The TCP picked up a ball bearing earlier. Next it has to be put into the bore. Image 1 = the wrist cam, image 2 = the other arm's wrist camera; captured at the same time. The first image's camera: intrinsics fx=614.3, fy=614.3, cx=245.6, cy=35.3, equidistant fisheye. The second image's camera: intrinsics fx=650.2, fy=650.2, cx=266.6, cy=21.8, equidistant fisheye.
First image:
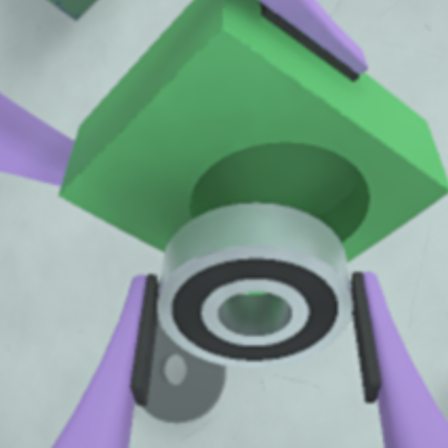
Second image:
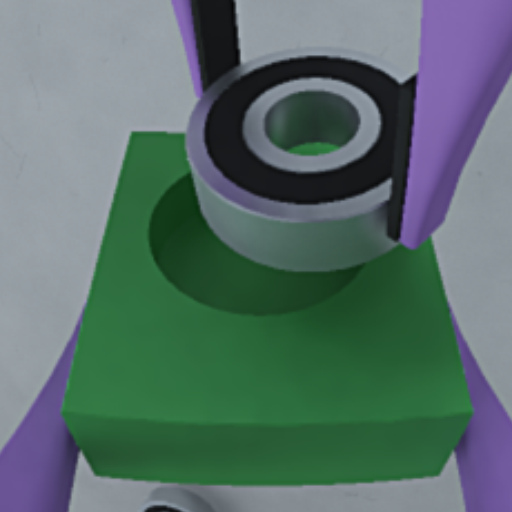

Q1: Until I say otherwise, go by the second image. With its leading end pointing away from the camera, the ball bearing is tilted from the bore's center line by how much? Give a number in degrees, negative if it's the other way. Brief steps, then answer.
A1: If it were straight, the ball bearing would be seen about 48° from end-on
It's seen about 43° from end-on
Its rear end leans 48 - 43 = 5° towards the camera, so its leading end points away from the camera
Answer: 5
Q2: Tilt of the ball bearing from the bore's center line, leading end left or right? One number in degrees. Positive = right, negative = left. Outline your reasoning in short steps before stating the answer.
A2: Leading end at [315, 174]
10 mm back along its center line: [312, 128]
If it were straight, that would be at [317, 124]
The difference has a component of 5.8 px left
At about 6.7 px/mm, that's 5.8 / 6.7 = 0.9 mm
Its rear end leans asin(0.9 / 10) = 5° that way, so its leading end points right
Answer: 5
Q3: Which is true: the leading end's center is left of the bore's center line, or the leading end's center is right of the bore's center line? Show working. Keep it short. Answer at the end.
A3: Leading end at [315, 174], bore at [260, 225]
Gap along the axis ≈ 11.5 mm
Pushed straight in, it lands at [311, 224]
Its miss has a component of 51.6 px right
Scale that way ≈ 5.91 px/mm
Offset = 51.6 / 5.91 = 8.7 mm
Answer: right
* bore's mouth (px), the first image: [280, 208]
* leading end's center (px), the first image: [254, 272]
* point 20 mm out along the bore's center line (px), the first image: [285, 286]
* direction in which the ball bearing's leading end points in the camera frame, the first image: [0.00, -0.42, 0.91]
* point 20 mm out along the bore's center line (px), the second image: [259, 133]
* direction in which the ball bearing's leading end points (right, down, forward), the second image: [0.09, 0.83, 0.55]
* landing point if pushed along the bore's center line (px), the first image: [253, 229]
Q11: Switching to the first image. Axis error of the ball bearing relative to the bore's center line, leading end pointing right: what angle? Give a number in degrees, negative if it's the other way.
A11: 0
